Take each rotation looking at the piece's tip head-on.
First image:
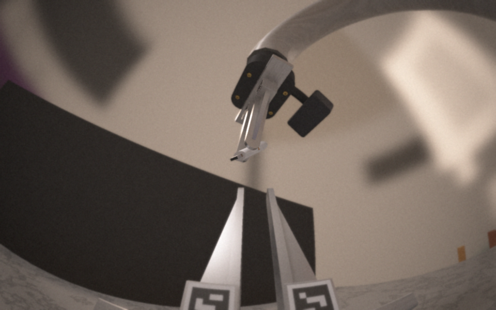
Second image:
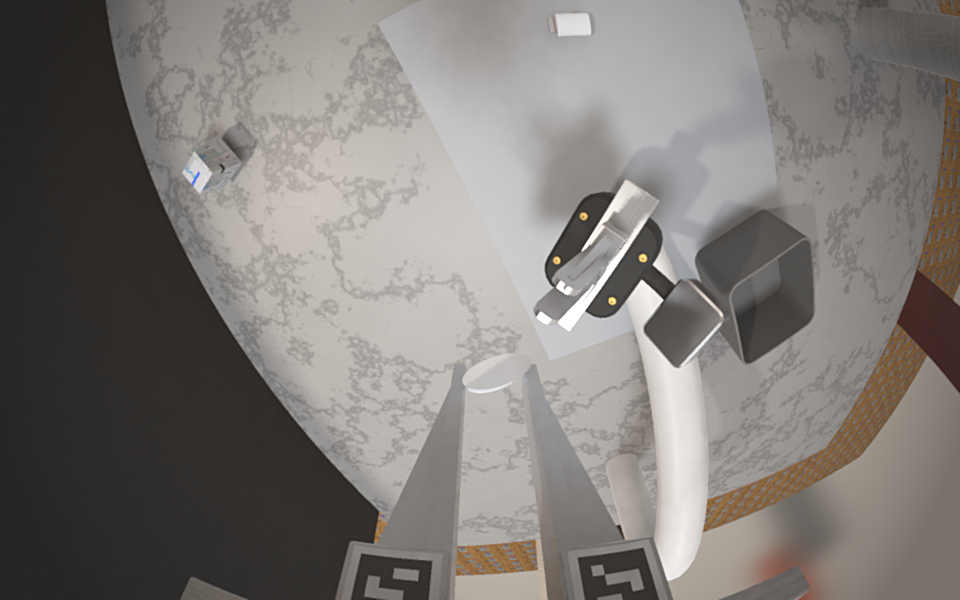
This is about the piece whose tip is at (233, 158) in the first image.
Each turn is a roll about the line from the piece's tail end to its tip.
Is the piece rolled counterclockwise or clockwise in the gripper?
clockwise
